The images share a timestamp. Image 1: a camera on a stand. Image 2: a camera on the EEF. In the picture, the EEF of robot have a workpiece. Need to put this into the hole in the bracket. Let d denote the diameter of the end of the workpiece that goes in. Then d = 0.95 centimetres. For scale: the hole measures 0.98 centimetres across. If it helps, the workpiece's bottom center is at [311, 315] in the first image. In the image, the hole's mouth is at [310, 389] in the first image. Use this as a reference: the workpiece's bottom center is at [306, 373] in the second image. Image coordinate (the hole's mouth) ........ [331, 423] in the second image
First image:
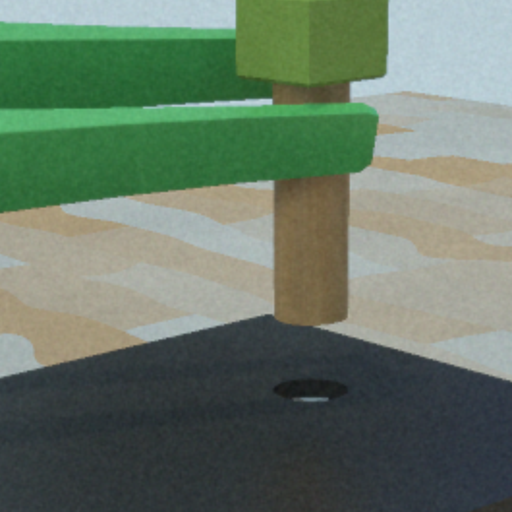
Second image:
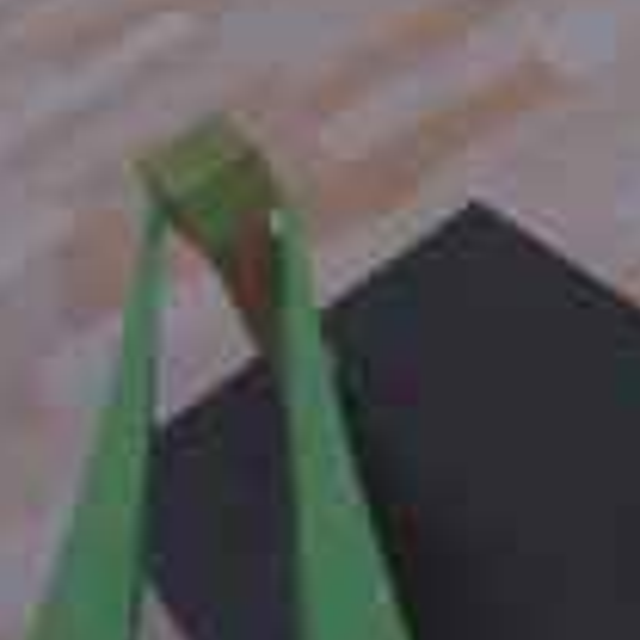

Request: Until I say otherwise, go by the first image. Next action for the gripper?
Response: It's lined up and straight, so slide it straight in.
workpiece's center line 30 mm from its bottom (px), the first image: [311, 74]
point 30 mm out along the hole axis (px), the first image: [311, 156]
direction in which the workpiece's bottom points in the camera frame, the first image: [0.02, 0.93, 0.37]
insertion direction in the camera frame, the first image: [0.02, 0.93, 0.37]
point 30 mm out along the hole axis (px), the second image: [251, 265]
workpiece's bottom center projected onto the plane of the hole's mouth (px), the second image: [331, 422]
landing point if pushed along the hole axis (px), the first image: [310, 389]
